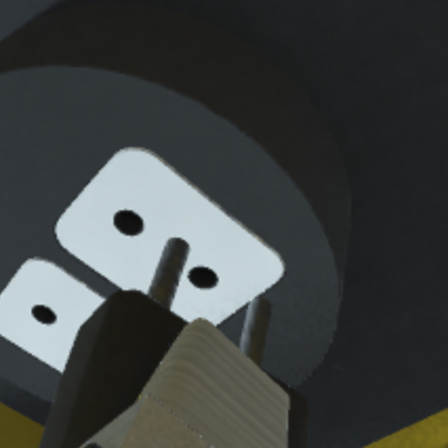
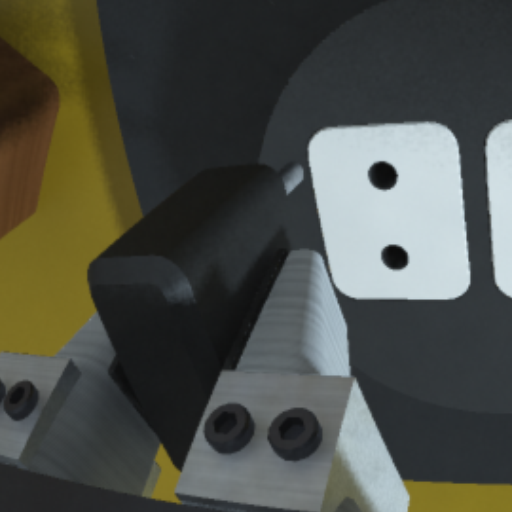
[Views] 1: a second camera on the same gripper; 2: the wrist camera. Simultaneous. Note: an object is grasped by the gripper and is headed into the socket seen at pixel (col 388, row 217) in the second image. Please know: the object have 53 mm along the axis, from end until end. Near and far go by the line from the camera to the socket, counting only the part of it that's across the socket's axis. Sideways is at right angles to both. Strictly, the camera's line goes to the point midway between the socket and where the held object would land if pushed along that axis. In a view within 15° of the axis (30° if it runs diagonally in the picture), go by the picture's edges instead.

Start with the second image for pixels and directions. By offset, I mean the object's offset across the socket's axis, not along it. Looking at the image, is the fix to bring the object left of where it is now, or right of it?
The fix is to bring it right.

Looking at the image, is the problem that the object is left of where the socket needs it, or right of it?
It's left of it.
